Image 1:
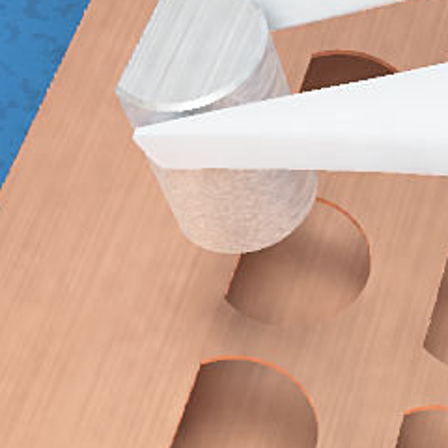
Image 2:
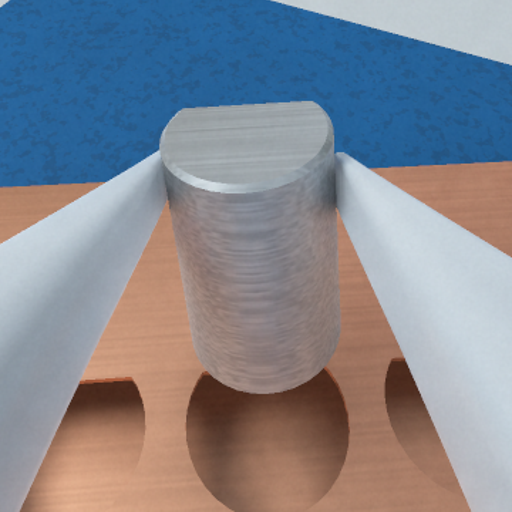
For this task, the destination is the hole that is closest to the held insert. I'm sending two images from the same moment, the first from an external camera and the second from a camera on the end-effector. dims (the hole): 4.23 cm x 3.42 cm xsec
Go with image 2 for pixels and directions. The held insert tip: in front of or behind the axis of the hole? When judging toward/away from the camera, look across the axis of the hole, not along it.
Behind
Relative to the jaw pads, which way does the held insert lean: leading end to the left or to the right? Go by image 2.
Right
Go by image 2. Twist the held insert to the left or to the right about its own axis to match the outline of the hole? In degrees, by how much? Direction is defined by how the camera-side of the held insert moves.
Right, 5°
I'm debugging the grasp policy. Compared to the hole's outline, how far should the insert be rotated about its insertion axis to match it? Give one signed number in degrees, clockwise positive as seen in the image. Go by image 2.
-5°
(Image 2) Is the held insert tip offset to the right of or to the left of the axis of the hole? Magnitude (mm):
Left, 1.5 mm
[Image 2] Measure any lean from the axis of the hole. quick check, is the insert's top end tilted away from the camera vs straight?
yes
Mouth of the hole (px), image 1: [290, 258]
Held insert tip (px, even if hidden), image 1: [245, 192]
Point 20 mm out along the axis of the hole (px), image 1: [291, 213]
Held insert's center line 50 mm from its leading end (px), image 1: [194, 67]
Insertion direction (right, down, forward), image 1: [-0.07, 0.57, 0.82]
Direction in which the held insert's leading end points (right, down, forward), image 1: [0.15, 0.54, 0.83]
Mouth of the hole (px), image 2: [267, 419]
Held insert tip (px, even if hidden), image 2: [266, 325]
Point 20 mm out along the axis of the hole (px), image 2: [269, 383]
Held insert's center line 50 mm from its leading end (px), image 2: [249, 166]
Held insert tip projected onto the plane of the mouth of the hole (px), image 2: [264, 371]
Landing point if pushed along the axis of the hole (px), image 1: [246, 246]
